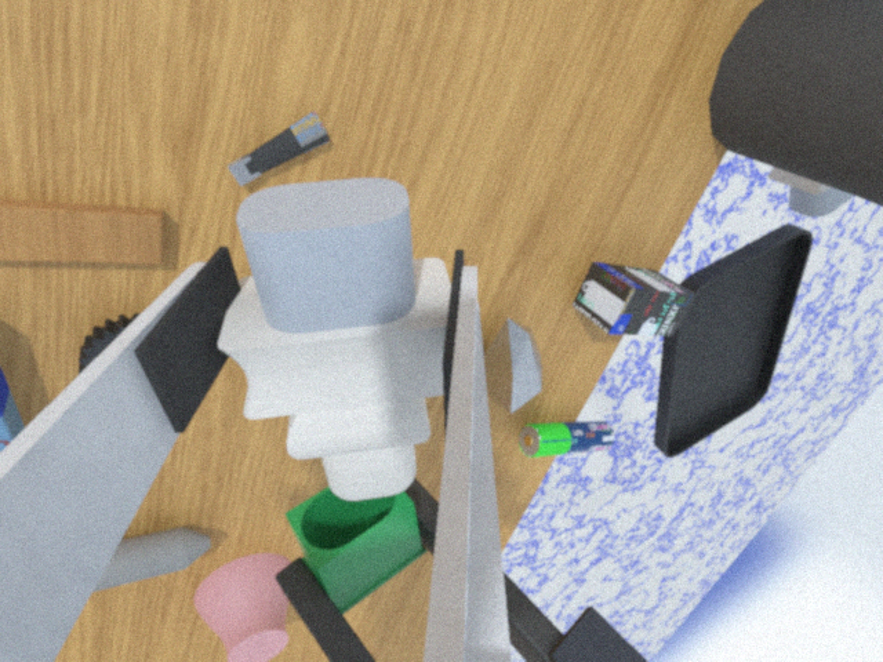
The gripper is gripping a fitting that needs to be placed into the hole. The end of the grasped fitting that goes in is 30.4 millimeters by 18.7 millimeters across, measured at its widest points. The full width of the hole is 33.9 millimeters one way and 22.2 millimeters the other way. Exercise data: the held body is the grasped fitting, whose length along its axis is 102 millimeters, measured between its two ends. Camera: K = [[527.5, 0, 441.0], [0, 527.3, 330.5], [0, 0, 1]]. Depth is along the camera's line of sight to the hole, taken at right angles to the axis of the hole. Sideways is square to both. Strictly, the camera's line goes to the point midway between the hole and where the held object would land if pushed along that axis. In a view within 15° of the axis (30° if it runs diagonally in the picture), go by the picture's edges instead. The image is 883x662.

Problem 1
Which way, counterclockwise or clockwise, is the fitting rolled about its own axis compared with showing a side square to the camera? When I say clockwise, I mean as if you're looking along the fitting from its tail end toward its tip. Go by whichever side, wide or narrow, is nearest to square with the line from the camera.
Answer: clockwise

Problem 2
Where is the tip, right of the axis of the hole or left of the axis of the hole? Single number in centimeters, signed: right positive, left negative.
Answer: 1.07

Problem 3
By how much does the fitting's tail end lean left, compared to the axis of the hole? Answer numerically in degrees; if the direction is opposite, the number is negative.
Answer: -3

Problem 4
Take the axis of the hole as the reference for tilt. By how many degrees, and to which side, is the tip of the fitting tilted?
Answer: 3° to the left

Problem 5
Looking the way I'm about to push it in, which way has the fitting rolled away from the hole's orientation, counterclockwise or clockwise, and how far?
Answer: Clockwise, 28°.

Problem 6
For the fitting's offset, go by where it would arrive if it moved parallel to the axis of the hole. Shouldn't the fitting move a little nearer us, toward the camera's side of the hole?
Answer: Yes

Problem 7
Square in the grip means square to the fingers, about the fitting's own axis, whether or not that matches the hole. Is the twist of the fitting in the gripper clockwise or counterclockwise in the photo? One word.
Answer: counterclockwise

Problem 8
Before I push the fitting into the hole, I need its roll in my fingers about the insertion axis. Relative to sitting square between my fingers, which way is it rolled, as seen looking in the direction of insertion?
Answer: Counterclockwise

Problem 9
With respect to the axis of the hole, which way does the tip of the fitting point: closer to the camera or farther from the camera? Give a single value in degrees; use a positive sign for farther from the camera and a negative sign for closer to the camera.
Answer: -1
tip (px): [372, 476]
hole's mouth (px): [349, 508]
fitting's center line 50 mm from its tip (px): [354, 370]
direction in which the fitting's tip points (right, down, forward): [0.03, 0.78, 0.62]
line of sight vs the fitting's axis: 37 deg
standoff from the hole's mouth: 0.56 cm
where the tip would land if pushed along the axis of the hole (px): [375, 485]
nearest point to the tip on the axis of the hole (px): [346, 499]
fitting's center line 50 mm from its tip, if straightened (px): [347, 373]
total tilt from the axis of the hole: 3 deg
